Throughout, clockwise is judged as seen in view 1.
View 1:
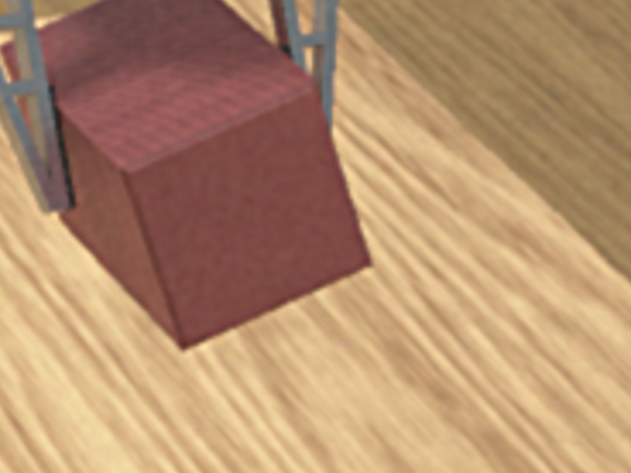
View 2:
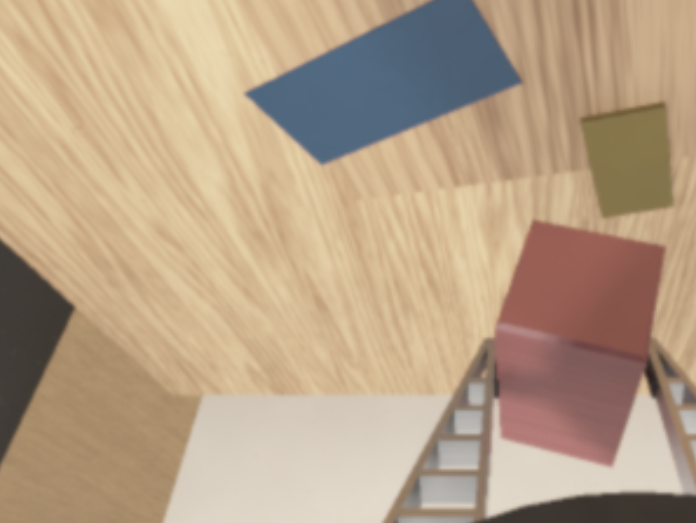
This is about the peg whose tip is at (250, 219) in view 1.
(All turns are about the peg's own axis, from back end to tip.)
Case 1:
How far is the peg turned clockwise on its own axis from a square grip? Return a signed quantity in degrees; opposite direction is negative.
-15.2
